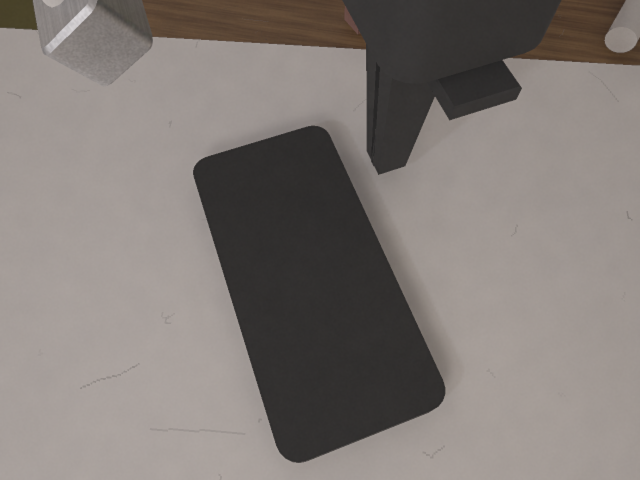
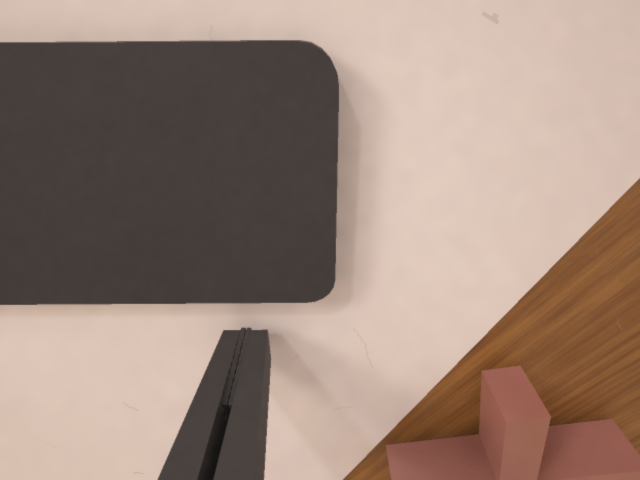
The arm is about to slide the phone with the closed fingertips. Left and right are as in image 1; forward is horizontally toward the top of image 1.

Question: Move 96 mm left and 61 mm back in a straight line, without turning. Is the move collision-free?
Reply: No.
